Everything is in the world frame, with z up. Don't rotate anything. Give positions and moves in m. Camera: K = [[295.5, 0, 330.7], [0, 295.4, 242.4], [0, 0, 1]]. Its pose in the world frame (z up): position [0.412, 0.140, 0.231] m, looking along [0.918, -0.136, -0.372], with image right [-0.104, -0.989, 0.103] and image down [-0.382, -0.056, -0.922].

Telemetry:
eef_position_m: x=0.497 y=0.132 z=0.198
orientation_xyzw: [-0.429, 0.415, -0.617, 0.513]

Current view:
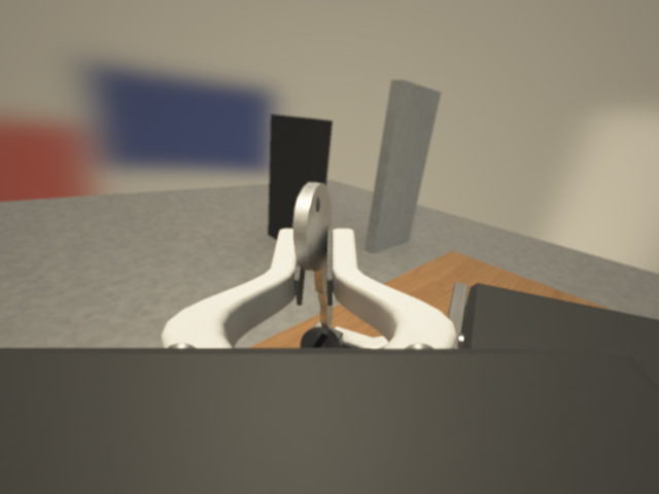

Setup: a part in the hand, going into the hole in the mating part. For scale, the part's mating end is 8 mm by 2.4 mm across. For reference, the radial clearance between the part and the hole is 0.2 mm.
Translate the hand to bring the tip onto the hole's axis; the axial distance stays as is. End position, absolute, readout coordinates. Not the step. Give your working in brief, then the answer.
Now at x=0.497 y=0.132 z=0.198
Move by x=-0.003 y=0.003 z=-0.001
x: 0.497 - 0.003 = 0.494
y: 0.132 + 0.003 = 0.135
z: 0.198 - 0.001 = 0.197
=> x=0.494 y=0.135 z=0.197

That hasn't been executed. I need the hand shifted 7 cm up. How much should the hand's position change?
x=0.000 y=0.000 z=0.070
